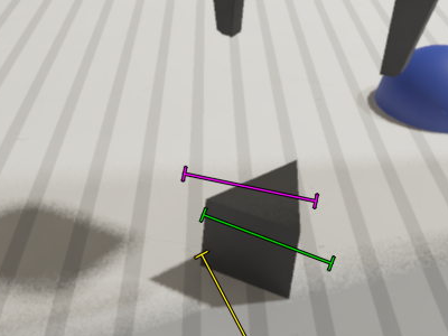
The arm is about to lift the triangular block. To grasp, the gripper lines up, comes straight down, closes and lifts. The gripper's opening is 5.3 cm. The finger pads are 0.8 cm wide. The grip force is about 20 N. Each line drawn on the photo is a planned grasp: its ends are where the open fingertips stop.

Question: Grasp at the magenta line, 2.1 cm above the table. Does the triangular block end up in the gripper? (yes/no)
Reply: yes
